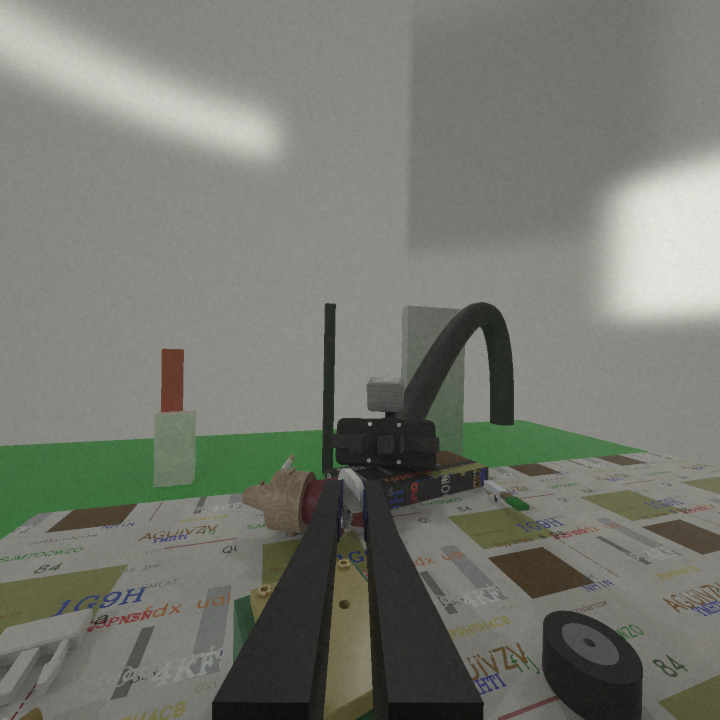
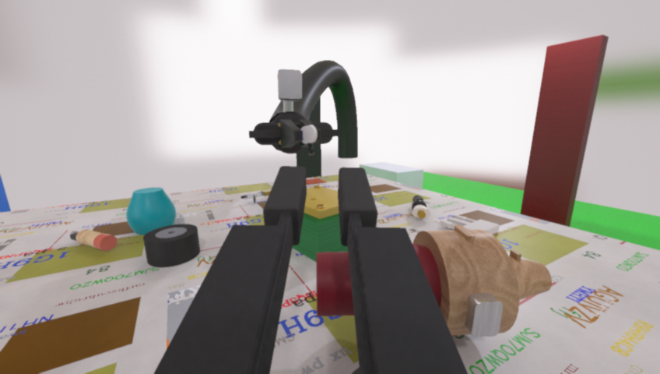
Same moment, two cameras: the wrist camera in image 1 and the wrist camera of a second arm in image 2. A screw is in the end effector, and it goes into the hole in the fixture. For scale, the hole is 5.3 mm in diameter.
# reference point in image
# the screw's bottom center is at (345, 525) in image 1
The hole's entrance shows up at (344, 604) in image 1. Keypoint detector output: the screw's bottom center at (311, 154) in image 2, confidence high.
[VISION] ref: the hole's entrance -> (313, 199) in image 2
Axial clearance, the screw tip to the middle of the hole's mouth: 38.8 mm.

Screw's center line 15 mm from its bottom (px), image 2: (308, 137)
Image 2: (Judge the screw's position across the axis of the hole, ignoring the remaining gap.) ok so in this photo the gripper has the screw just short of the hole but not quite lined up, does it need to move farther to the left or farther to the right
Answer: farther to the right
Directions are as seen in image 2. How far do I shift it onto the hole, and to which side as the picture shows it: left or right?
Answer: 1 mm to the right
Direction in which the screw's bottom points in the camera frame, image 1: [-0.12, 0.98, 0.14]
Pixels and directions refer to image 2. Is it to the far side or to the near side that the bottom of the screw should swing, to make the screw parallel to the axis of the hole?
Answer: Far side
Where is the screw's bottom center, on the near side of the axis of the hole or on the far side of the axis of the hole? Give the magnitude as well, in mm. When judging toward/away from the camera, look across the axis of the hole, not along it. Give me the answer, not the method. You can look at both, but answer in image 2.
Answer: 4 mm to the far side
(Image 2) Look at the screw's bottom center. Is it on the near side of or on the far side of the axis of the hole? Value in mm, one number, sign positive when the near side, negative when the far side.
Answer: -4
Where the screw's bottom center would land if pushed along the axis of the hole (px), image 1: (344, 612)
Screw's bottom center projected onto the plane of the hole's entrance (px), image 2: (312, 197)
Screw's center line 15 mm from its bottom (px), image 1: (350, 494)
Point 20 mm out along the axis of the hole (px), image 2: (312, 177)
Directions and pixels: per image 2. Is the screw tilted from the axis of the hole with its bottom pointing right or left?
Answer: Right
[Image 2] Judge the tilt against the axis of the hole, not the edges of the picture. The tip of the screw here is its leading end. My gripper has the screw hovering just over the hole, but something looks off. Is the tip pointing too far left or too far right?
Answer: Too far right.
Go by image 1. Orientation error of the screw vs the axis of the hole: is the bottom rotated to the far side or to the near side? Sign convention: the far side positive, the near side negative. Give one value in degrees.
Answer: 8
